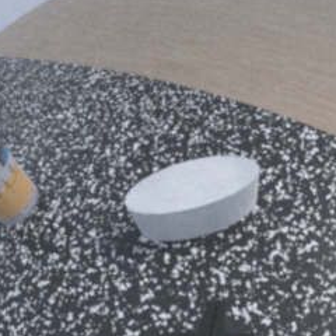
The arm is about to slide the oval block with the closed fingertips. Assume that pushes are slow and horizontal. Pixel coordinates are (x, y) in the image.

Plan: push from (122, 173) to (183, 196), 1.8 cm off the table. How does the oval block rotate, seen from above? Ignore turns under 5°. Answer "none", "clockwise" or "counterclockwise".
counterclockwise
